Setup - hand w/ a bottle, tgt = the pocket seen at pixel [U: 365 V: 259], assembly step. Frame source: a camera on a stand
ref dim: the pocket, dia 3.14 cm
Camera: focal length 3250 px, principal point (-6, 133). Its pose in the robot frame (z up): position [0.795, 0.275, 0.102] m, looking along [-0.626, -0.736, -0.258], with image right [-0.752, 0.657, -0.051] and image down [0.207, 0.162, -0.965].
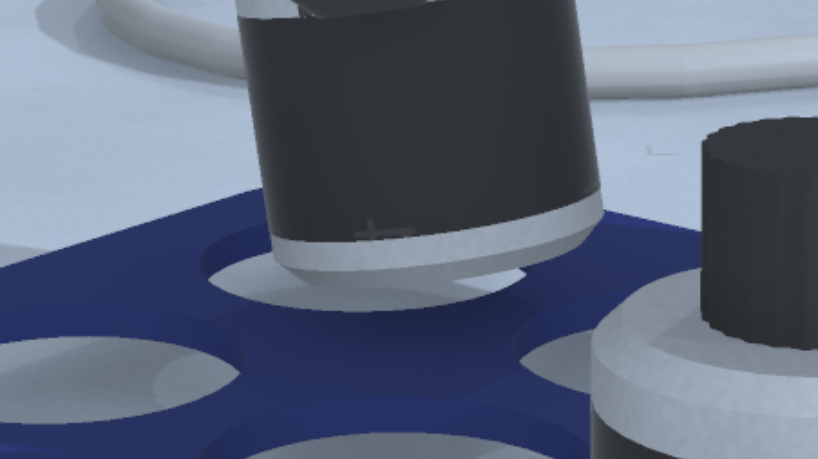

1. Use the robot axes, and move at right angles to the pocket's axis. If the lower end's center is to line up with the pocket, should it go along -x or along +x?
-x
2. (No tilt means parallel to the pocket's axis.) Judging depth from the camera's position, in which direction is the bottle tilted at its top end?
Away from the camera's position
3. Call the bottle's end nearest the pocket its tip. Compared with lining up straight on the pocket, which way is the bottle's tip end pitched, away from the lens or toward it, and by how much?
Toward the lens, 7°
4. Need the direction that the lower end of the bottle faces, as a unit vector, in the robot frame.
[0.01, 0.17, -0.98]
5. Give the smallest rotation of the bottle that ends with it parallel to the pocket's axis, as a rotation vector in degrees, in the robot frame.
[-10, 1, 0]
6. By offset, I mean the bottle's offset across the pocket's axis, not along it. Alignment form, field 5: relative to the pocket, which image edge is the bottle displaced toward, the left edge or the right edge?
Right edge
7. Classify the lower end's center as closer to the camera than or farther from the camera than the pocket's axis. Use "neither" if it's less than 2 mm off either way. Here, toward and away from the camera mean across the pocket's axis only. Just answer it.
closer
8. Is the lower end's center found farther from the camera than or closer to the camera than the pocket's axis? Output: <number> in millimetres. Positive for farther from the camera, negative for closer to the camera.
-14.6
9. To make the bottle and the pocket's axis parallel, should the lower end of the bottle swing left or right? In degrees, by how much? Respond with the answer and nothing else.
left, 7 deg
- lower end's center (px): (440, 256)
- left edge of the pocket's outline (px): (198, 261)
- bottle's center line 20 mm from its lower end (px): (408, 35)
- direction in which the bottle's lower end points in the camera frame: [0.16, 0.98, 0.12]
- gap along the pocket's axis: 4.8 mm
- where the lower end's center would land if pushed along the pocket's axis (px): (441, 306)
